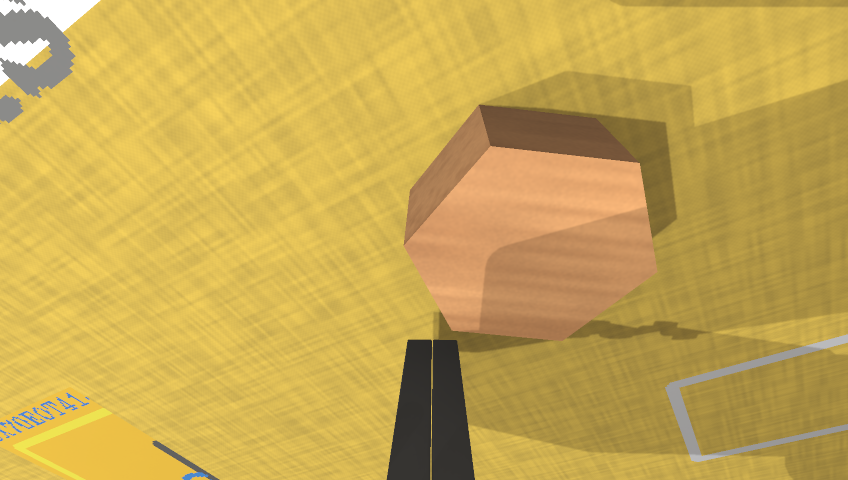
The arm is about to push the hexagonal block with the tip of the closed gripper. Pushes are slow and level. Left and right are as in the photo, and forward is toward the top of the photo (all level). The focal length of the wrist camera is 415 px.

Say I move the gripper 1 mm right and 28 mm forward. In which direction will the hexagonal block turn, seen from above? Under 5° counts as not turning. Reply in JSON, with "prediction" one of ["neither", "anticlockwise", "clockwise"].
{"prediction": "clockwise"}

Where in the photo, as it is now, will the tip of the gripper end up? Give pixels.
[437, 275]

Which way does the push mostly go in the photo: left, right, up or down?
up
